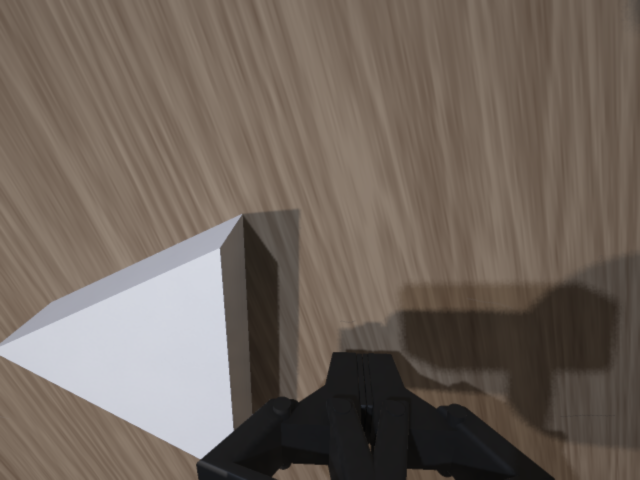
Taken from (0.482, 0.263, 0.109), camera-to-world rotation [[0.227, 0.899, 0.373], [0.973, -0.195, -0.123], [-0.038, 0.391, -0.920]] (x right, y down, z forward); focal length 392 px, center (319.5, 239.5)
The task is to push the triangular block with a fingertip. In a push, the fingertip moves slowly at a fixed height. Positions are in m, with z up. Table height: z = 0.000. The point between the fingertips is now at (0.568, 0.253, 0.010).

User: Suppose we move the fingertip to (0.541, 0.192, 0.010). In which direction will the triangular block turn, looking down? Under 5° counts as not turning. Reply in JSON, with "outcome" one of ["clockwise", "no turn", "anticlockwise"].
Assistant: {"outcome": "no turn"}

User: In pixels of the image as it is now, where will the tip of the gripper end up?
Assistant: (152, 333)

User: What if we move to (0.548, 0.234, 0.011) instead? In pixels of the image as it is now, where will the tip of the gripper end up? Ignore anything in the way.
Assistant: (286, 329)

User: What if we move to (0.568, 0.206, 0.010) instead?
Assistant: (222, 392)
